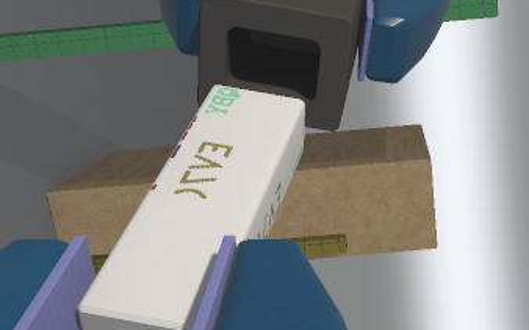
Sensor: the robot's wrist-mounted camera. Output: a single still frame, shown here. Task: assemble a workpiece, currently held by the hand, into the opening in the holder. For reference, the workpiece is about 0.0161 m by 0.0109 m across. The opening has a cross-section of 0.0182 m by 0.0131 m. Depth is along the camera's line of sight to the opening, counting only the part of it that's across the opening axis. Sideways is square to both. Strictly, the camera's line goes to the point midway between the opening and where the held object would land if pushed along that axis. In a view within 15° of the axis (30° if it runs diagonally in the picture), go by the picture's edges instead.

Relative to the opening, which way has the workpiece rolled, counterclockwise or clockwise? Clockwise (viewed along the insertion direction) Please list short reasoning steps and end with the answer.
Across its leading end, its midline runs from (217, 110) to (301, 125)
Matched to the opening, that would run from (217, 109) to (301, 126)
So it's rolled about 2° counterclockwise
So: counterclockwise
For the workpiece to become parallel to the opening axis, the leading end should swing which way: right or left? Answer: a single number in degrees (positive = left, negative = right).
+2
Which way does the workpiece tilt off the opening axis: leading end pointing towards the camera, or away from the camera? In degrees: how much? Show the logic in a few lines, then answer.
If it were straight, the workpiece would be seen about 27° from end-on
It's seen about 36° from end-on
Its tail end leans 36 - 27 = 9° away from the camera, so its leading end points towards the camera
So: 9 degrees towards
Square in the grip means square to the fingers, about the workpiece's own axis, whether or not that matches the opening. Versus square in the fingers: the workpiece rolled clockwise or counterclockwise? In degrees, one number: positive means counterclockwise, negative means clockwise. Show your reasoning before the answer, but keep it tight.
Across its leading end, its midline runs from (217, 110) to (301, 125)
Square in the fingers, that would run from (218, 114) to (301, 121)
So it's rolled about 6° clockwise
So: -6
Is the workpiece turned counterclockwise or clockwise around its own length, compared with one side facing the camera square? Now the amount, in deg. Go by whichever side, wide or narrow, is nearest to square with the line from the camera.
23 degrees counterclockwise
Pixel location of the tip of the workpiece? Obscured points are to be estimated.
(259, 117)
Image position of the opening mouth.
(272, 65)
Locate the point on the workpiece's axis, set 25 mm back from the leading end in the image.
(215, 204)
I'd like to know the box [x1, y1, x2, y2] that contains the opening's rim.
[224, 24, 322, 104]
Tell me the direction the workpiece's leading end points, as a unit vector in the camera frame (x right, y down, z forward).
[0.14, -0.67, 0.72]
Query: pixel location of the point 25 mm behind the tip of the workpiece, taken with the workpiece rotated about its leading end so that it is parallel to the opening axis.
(229, 188)
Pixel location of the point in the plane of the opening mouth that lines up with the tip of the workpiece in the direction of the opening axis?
(280, 67)
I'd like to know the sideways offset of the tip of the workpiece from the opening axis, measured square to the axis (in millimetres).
1.7
